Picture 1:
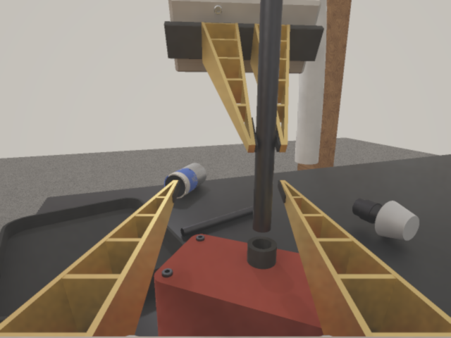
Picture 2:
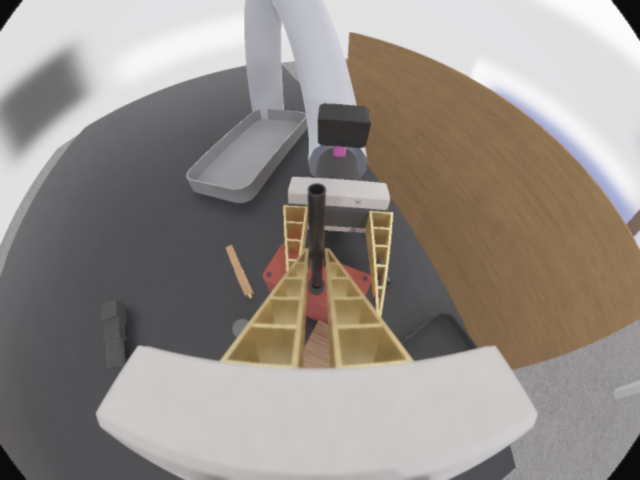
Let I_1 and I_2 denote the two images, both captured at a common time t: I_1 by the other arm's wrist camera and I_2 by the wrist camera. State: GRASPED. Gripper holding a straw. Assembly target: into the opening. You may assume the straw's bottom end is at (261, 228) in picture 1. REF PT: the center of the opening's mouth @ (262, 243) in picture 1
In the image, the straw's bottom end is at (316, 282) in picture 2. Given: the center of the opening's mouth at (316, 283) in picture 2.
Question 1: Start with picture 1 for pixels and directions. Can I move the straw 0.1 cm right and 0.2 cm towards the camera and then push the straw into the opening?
Yes. It's already straight, so go ahead.
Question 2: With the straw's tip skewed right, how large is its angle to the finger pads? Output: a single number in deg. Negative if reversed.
0
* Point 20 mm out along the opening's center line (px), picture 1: (263, 202)
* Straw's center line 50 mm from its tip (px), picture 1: (266, 115)
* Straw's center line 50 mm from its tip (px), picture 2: (316, 246)
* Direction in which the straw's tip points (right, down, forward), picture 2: [0.00, 0.57, 0.82]
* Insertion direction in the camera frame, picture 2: [0.00, 0.57, 0.82]
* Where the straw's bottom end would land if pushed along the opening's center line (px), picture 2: (316, 285)
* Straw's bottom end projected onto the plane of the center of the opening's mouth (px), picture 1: (261, 241)
